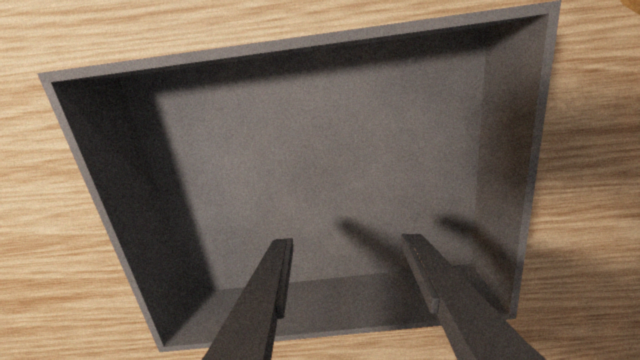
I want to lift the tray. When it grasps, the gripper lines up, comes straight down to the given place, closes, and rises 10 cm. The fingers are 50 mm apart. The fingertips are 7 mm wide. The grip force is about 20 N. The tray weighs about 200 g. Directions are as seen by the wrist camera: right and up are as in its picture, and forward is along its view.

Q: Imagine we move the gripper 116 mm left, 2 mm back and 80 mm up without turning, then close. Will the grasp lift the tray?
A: No.

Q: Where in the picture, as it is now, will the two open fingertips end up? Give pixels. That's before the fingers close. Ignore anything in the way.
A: (39, 69) and (147, 64)

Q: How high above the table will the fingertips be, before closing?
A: 29 mm

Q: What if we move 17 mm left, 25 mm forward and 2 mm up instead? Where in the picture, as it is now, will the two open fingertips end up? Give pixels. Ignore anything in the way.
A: (266, 230) and (357, 227)

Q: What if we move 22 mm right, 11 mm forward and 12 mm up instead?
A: (339, 213) and (439, 210)

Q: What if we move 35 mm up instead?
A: (293, 167) and (400, 162)

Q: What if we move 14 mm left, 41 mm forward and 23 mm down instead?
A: (276, 267) and (358, 264)
